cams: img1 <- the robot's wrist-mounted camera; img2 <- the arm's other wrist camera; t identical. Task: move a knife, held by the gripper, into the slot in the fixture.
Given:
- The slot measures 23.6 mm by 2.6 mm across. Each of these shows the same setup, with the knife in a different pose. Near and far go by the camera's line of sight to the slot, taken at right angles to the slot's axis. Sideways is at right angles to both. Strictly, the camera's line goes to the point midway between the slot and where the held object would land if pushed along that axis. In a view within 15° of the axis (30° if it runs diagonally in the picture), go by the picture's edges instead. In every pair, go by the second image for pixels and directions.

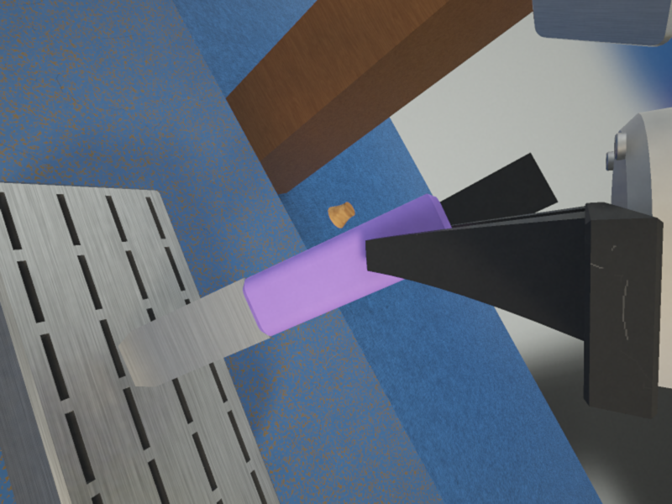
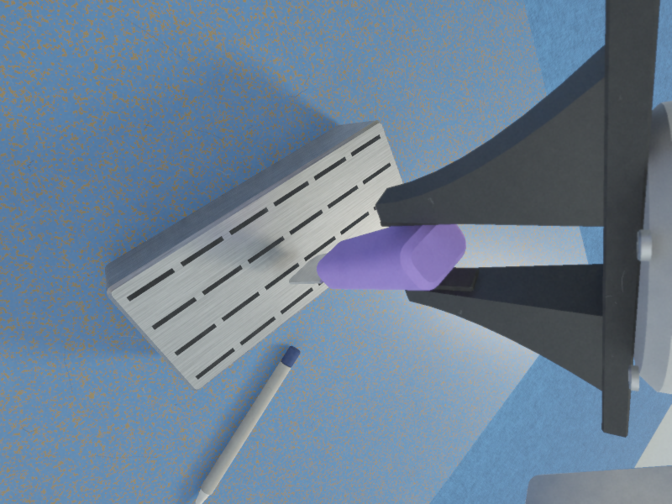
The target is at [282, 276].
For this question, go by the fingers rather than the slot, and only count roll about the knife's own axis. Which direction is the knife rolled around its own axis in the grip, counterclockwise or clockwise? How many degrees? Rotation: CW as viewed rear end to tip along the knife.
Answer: Counterclockwise, 6°
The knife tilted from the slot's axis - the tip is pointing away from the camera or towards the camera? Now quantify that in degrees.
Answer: Away, 17°

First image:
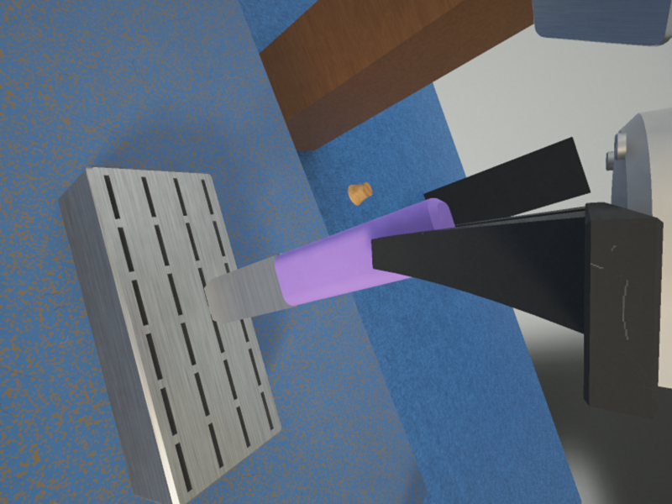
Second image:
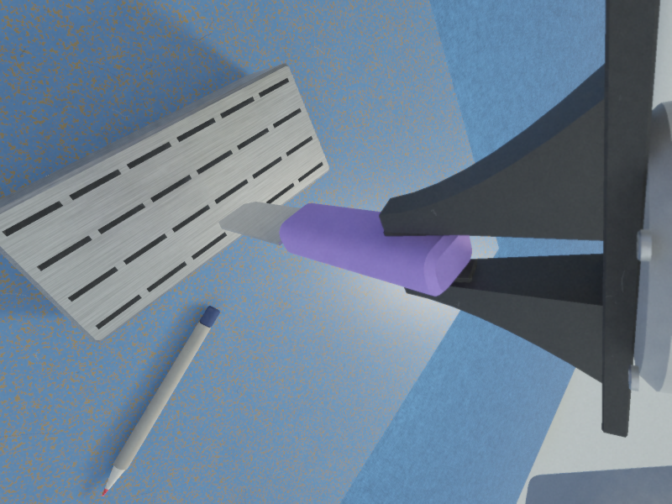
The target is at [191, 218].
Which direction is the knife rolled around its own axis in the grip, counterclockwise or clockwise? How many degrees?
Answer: 0°
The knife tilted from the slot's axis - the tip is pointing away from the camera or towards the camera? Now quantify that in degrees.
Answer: 0°

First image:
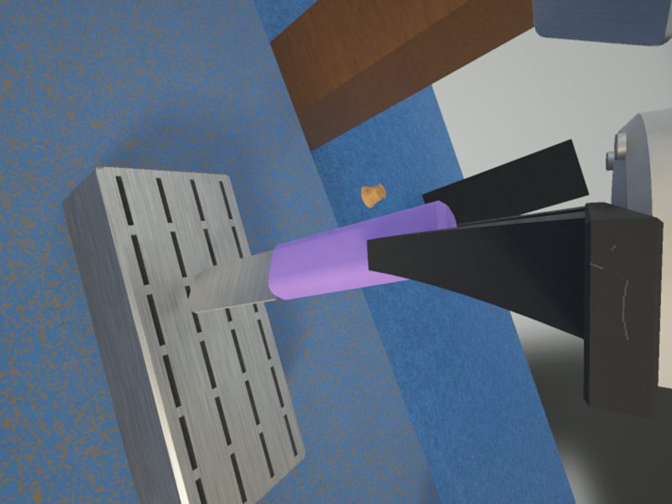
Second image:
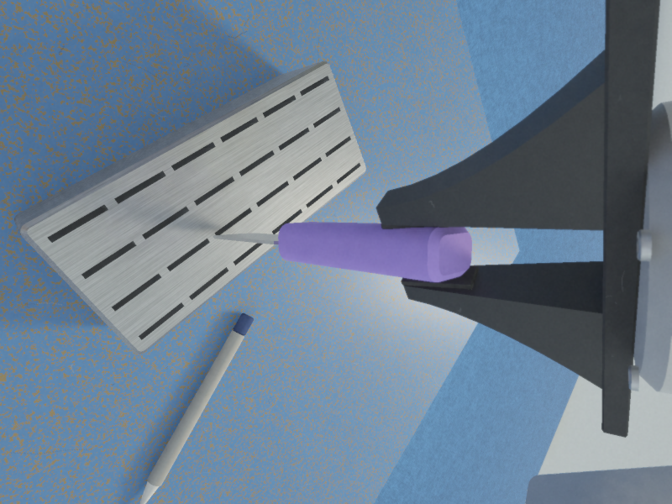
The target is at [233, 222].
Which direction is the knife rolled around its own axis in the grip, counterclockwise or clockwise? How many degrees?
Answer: Clockwise, 32°
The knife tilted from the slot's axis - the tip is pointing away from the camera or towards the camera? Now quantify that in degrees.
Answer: 0°

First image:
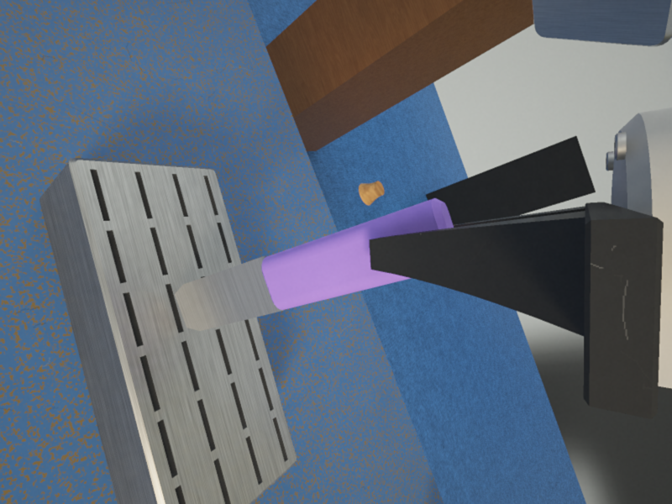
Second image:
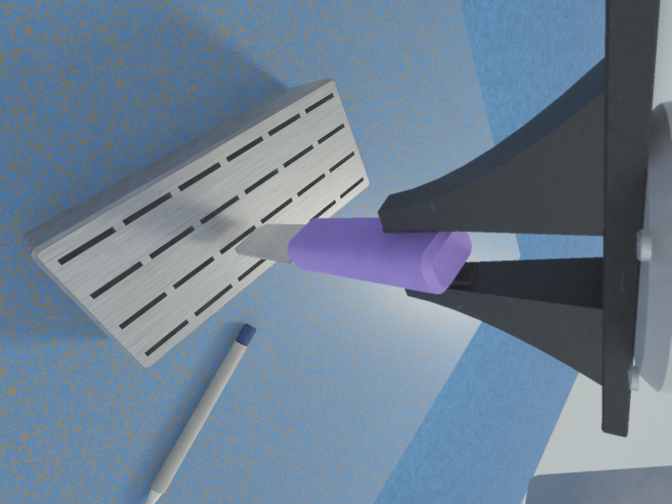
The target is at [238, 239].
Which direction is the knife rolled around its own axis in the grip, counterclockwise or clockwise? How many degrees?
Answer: Counterclockwise, 6°
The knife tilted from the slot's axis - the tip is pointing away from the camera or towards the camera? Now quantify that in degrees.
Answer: Away, 6°

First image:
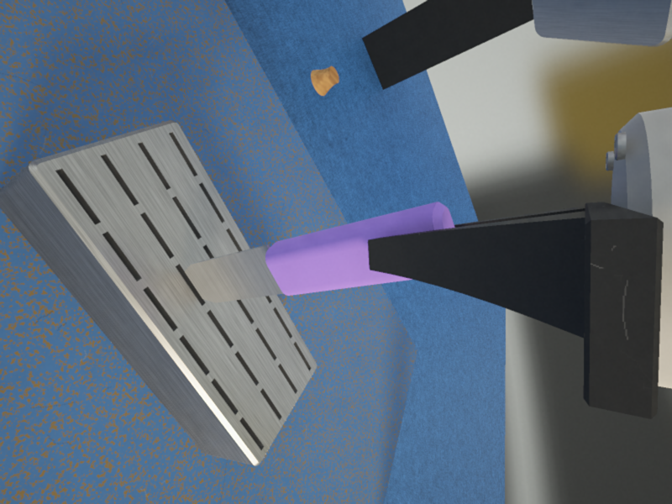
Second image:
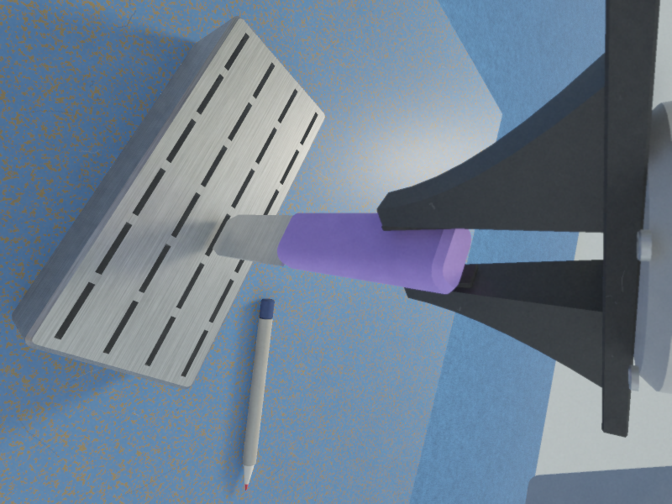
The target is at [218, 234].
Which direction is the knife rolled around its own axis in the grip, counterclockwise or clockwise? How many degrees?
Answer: Counterclockwise, 24°
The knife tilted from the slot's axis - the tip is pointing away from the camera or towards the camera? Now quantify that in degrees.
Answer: 0°

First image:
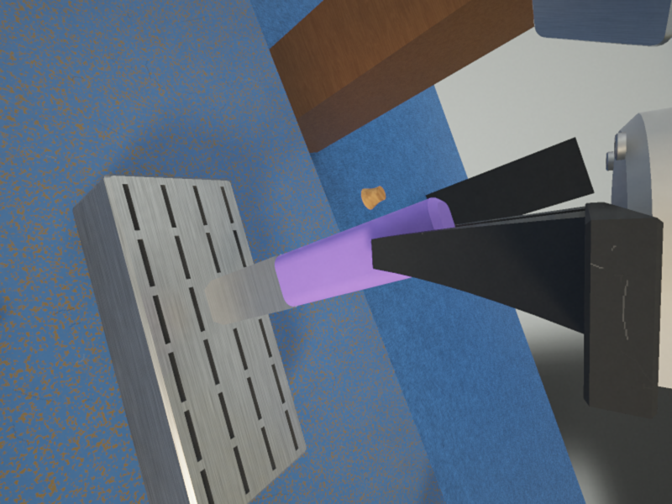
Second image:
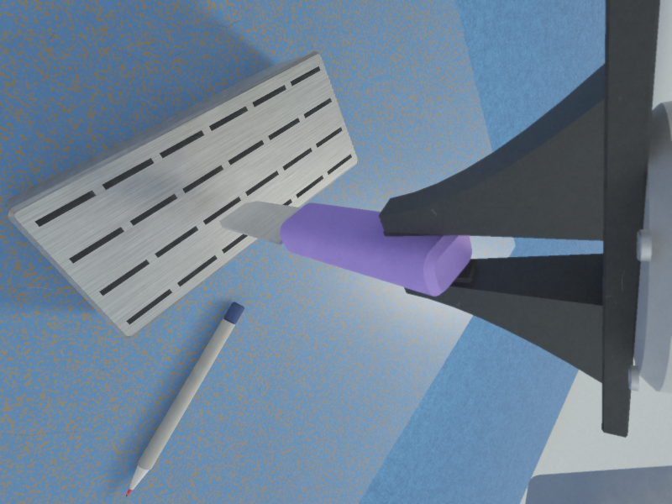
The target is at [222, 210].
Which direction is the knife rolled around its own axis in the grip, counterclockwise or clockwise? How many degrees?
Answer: 0°
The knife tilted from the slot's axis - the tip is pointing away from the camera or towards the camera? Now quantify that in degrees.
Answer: 0°
